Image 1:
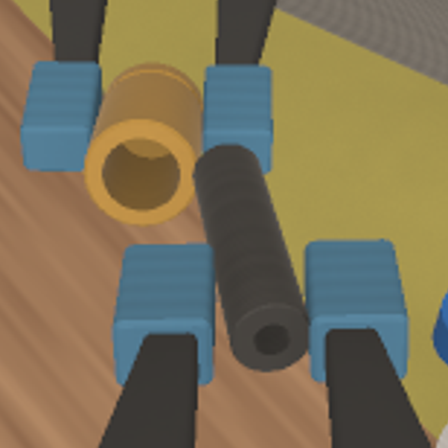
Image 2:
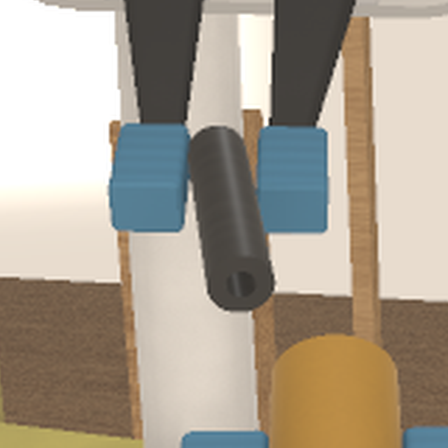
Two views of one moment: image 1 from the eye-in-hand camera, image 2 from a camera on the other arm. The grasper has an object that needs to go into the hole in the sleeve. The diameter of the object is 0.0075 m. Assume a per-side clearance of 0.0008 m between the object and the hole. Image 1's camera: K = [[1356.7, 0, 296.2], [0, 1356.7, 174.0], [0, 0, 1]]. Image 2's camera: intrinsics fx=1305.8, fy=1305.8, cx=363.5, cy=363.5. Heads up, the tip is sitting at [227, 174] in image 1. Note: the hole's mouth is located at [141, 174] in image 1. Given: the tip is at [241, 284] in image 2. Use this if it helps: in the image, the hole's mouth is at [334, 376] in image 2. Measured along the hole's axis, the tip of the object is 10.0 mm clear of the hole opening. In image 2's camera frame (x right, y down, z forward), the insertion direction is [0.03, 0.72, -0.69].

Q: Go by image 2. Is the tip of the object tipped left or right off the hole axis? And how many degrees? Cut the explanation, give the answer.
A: 8 deg right

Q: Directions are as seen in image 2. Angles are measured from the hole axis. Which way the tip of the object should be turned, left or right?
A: It should be turned to the left.

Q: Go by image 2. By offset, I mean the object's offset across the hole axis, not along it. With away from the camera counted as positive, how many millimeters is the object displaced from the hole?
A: -3.7 mm

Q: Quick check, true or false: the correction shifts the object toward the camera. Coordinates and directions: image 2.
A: False

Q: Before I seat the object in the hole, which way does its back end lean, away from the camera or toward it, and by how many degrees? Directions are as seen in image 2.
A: Away from the camera, by 8 degrees.

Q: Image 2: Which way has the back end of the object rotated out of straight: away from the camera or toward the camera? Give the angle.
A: Away from the camera, 8°

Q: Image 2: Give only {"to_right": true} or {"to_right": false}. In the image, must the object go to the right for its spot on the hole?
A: {"to_right": true}

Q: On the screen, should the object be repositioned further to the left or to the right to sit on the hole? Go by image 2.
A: It should be repositioned further to the right.
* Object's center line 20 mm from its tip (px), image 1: [254, 276]
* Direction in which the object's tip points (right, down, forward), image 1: [-0.18, -0.49, 0.85]
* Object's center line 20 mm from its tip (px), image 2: [224, 191]
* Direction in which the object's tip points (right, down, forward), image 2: [0.18, 0.61, -0.77]
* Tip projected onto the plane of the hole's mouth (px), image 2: [237, 350]
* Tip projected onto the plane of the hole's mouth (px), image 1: [228, 142]

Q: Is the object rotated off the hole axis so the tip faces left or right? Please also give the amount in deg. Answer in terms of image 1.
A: 9 deg left

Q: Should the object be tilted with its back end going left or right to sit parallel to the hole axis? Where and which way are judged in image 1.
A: Left
